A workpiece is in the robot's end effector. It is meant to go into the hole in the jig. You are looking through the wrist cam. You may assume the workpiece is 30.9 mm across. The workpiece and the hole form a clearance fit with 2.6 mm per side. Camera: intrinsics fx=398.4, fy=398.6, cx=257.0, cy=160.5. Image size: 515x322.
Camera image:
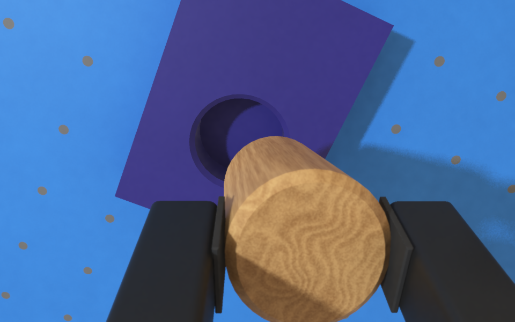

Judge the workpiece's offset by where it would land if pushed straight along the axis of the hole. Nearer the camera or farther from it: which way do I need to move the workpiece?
Nearer the camera.
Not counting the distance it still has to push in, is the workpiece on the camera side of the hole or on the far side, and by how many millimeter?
On the far side, 2 mm.
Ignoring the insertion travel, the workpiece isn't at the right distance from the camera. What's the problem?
It's too far from the camera.
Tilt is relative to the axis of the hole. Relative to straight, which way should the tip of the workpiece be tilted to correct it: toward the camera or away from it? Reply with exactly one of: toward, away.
toward
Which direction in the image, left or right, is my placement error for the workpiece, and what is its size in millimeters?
Right, 11 mm
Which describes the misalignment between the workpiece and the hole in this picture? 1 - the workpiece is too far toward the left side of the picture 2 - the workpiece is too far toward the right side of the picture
2
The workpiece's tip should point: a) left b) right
b
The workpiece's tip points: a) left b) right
a
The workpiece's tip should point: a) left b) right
b
